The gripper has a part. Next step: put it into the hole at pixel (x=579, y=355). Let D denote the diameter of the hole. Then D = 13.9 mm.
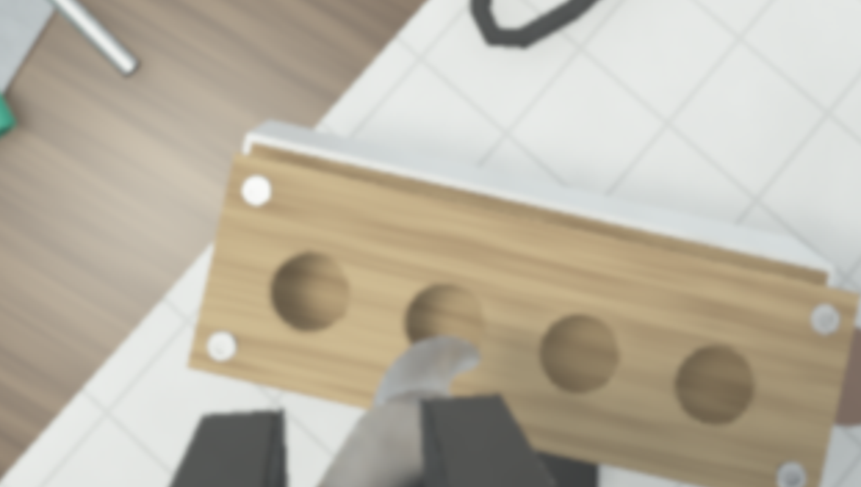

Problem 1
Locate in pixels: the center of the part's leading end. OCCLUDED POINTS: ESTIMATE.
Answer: [441, 357]
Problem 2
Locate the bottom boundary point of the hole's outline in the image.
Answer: [579, 395]
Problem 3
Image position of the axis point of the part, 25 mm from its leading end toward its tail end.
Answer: [420, 402]
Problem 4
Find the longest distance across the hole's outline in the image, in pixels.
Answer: 80
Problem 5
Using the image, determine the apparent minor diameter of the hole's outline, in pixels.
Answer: 78
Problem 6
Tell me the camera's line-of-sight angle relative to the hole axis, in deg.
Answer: 14.3
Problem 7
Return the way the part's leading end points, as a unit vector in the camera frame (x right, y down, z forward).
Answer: [0.12, 0.04, 0.99]
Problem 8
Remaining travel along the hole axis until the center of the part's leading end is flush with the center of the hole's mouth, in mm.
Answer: Hard to tell from nearly end-on: probably 27 to 54 mm. A side view would settle it.
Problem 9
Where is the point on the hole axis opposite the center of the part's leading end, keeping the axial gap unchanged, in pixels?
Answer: [607, 431]
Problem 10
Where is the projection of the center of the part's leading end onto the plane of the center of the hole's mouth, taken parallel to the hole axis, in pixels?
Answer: [443, 294]
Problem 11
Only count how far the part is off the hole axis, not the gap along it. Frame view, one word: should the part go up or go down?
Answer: down
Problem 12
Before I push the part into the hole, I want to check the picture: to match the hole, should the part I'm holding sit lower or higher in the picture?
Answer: lower
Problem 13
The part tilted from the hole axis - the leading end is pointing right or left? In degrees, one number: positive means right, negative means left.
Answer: 5.8
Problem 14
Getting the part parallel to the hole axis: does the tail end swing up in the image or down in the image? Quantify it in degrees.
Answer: 0.6° down
